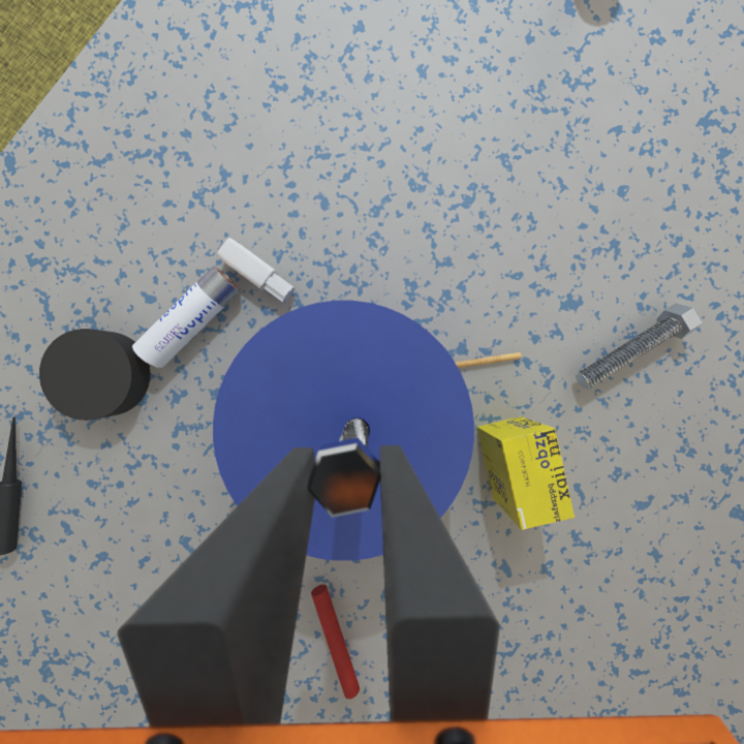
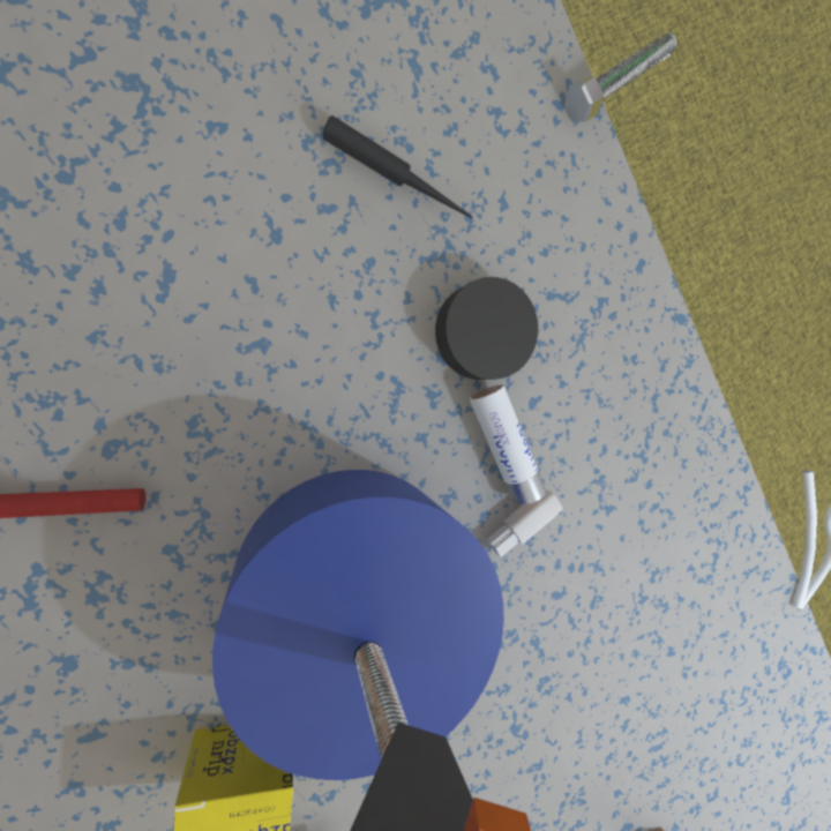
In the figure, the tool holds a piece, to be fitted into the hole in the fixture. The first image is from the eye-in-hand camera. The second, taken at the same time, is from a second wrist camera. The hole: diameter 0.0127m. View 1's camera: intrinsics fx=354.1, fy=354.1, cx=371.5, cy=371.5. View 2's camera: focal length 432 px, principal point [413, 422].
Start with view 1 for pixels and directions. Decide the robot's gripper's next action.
It's lined up and straight, so push it straight in.
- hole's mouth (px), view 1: [357, 430]
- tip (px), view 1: [356, 430]
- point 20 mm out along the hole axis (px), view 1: [355, 439]
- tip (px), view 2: [368, 654]
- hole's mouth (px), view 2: [368, 655]
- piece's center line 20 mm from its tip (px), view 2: [377, 685]
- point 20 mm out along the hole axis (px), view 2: [376, 686]
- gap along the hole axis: 0.2 mm
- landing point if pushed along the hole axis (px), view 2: [368, 654]
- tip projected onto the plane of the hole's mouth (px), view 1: [356, 430]
